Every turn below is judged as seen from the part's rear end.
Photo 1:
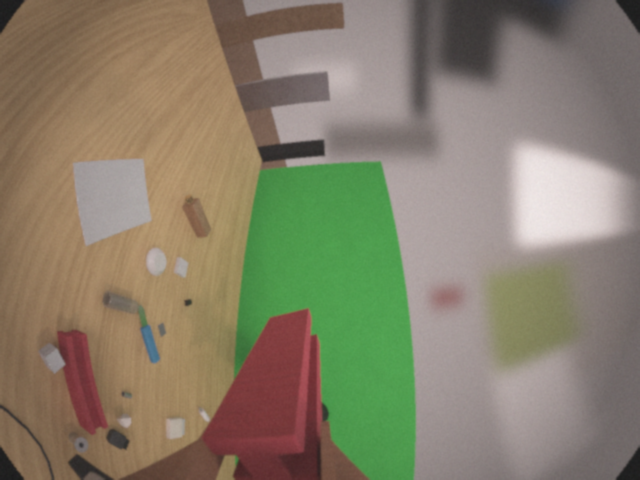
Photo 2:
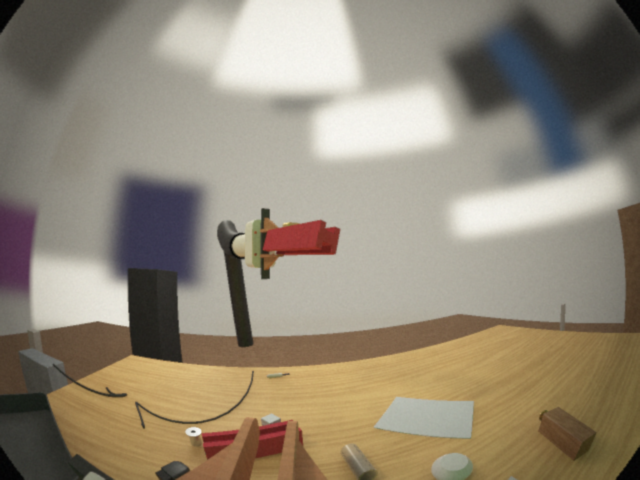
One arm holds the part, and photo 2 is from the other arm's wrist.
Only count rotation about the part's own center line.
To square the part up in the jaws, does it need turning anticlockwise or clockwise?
clockwise
